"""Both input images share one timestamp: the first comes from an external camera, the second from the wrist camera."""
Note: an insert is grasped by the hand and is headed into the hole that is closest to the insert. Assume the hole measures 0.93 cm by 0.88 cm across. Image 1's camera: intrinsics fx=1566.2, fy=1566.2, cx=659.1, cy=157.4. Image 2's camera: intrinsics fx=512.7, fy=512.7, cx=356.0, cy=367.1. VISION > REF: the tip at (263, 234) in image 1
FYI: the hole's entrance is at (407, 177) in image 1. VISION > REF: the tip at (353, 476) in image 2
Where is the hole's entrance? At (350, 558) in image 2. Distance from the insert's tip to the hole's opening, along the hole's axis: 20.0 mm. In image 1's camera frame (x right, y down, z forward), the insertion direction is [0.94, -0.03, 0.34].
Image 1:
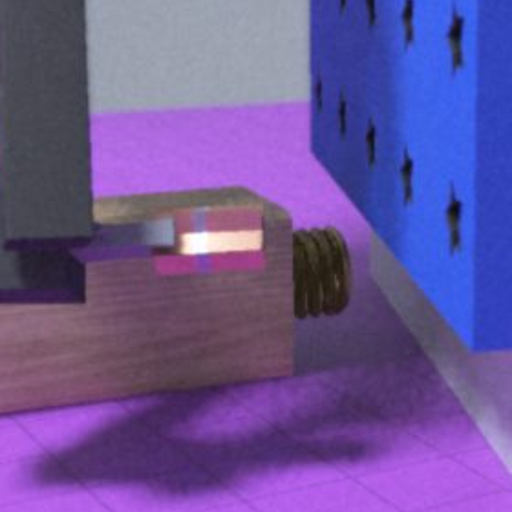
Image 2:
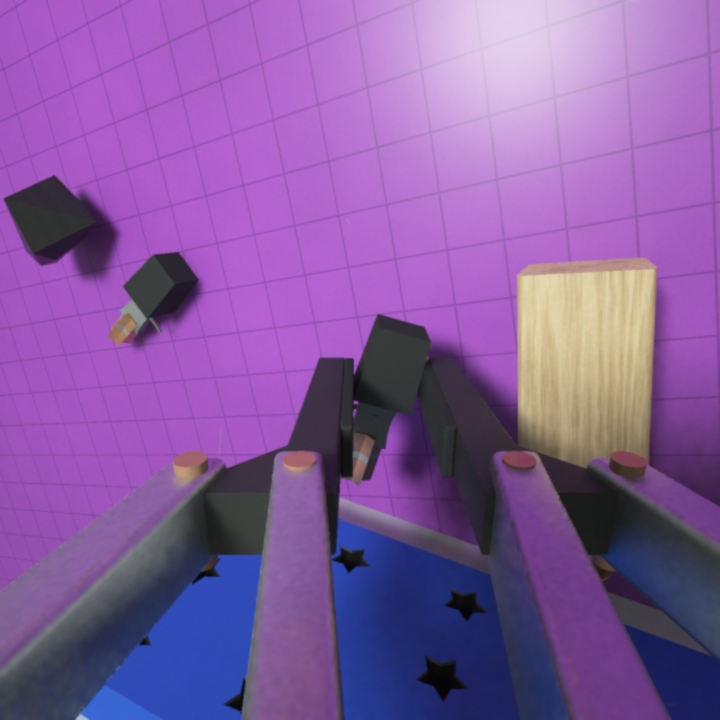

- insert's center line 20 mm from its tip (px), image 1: (106, 242)
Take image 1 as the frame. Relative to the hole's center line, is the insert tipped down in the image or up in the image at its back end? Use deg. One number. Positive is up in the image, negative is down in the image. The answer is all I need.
-1
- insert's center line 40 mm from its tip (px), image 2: (400, 335)
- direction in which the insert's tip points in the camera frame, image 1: [0.98, -0.05, 0.17]
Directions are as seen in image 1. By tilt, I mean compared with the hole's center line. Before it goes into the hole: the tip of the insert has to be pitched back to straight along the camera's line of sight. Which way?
Away from the lens
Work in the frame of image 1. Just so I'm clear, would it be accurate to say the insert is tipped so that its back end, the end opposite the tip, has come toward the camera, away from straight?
No
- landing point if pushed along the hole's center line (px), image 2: (346, 539)
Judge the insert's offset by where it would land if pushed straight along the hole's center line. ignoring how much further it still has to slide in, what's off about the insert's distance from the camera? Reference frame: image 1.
it's too close
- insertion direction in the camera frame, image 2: [-0.11, 0.93, 0.34]
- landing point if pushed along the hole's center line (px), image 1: (412, 228)
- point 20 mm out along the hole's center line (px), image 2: (359, 493)
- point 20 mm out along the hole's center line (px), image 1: (259, 181)
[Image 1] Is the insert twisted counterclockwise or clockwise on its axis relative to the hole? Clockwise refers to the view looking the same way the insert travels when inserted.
counterclockwise
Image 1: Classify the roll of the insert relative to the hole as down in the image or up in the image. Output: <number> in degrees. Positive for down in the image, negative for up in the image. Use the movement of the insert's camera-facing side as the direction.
-24
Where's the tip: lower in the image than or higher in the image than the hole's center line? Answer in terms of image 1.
lower
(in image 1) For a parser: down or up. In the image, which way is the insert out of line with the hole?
down
